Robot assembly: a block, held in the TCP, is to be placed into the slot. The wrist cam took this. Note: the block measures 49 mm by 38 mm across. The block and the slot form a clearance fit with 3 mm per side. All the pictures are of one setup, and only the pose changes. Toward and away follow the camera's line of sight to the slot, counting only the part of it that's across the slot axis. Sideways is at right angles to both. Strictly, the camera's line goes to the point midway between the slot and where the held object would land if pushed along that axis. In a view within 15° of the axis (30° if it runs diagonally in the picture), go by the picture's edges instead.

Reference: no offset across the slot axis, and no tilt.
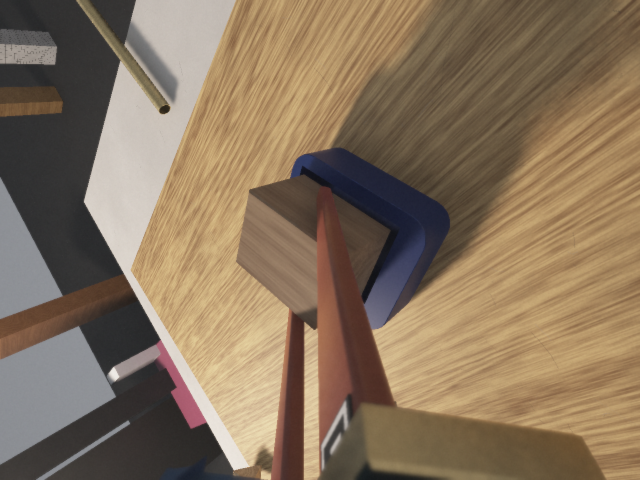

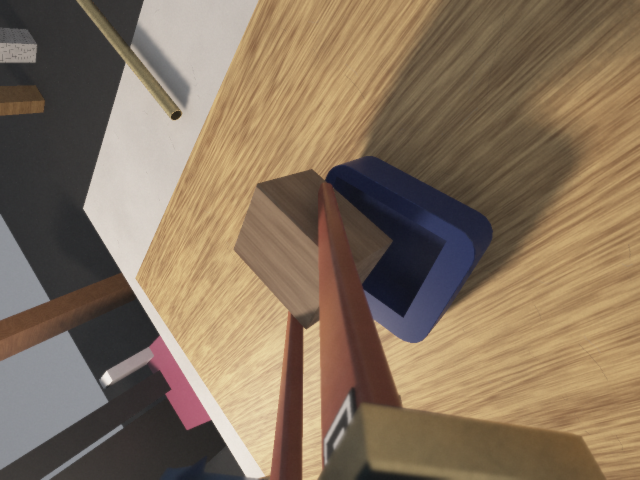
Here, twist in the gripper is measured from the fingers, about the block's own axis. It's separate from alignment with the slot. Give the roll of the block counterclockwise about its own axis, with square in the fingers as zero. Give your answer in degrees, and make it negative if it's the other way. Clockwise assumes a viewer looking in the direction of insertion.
-10
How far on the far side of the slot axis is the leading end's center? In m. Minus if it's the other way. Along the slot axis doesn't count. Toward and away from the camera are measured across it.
+0.010
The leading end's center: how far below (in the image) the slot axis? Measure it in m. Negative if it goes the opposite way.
-0.014
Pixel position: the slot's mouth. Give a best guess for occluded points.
(370, 247)
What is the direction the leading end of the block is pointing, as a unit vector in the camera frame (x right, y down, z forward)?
[0.64, -0.30, 0.71]

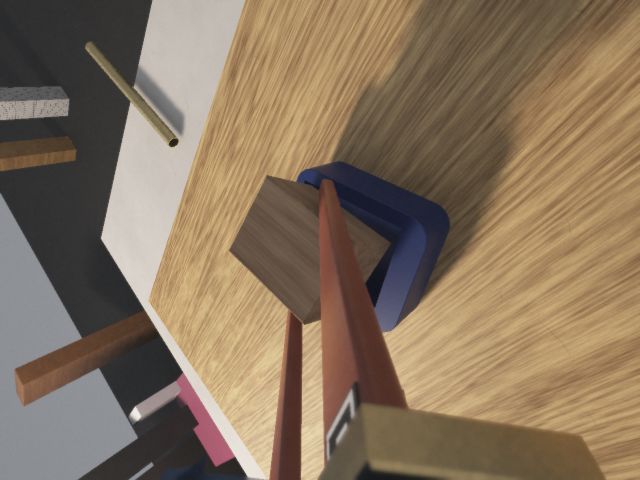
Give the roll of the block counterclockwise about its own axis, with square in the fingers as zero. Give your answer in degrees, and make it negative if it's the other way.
-1
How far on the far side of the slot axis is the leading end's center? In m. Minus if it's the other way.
0.000
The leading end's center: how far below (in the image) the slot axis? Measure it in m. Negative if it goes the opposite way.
-0.001
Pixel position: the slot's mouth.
(339, 243)
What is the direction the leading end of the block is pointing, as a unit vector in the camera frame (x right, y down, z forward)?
[0.55, 0.01, 0.83]

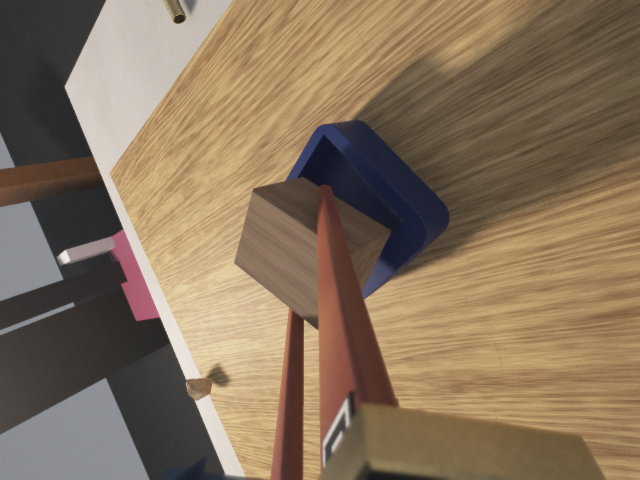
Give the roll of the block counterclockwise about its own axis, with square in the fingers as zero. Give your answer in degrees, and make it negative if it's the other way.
0
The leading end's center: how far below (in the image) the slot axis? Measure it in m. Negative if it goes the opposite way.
+0.011
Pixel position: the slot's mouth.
(338, 208)
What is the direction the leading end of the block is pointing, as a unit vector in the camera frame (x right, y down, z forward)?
[0.58, -0.26, 0.77]

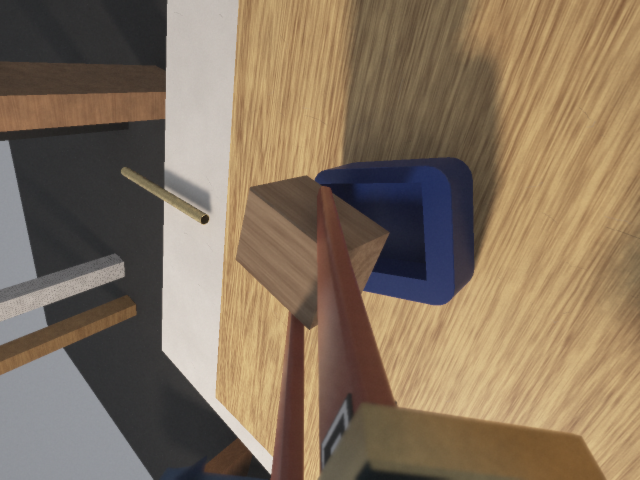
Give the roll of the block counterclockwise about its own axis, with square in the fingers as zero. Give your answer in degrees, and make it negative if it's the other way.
0
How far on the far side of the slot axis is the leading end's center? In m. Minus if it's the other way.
+0.008
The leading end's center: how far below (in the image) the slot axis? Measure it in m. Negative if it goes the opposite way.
-0.004
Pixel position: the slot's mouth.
(369, 229)
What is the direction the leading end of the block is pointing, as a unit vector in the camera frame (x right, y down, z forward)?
[0.68, -0.26, 0.69]

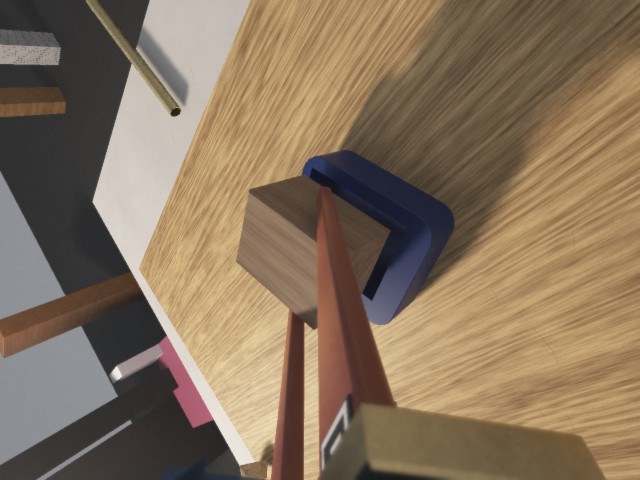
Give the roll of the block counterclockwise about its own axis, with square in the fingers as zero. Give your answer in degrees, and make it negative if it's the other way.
0
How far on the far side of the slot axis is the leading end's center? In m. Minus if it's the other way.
-0.002
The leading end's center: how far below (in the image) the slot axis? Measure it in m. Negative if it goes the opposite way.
-0.001
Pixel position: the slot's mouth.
(342, 234)
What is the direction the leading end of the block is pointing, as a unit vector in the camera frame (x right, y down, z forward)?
[0.65, -0.29, 0.70]

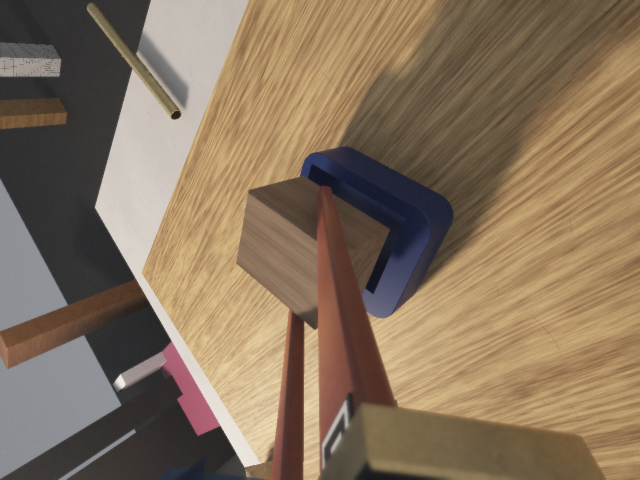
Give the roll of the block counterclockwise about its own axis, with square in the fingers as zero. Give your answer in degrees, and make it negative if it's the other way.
+1
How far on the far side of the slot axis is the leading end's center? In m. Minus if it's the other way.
-0.002
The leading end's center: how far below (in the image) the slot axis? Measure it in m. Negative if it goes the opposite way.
+0.001
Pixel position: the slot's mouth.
(342, 228)
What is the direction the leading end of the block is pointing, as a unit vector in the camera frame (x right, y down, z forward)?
[0.64, -0.29, 0.71]

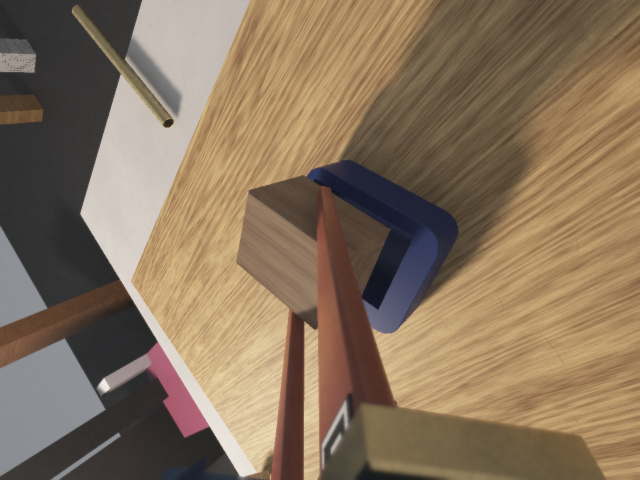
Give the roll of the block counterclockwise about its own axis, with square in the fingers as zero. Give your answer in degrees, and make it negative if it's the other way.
+1
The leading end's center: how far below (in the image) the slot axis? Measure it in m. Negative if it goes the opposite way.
-0.007
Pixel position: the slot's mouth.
(346, 244)
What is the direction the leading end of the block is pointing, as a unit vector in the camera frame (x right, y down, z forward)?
[0.64, -0.30, 0.71]
